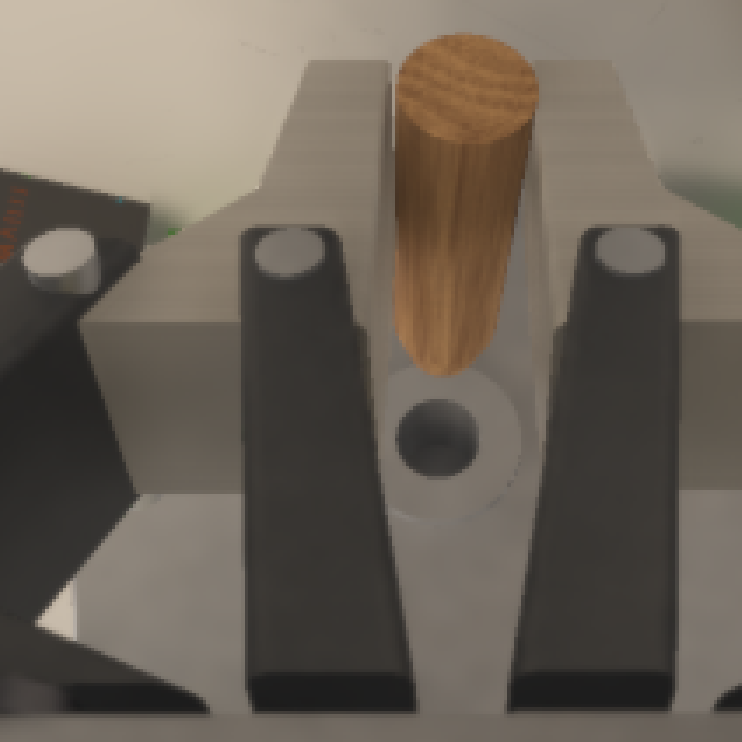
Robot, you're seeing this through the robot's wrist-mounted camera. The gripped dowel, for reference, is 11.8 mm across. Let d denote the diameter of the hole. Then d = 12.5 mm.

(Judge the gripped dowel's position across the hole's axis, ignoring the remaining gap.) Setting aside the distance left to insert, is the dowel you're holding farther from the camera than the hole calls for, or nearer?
Nearer
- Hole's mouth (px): (438, 437)
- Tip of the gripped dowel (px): (443, 345)
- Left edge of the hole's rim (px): (396, 436)
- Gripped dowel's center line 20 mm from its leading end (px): (451, 257)
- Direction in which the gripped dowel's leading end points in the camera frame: [-0.06, 0.54, 0.84]
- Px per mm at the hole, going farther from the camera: 6.4
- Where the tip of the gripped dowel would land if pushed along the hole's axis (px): (440, 455)
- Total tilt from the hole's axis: 2°
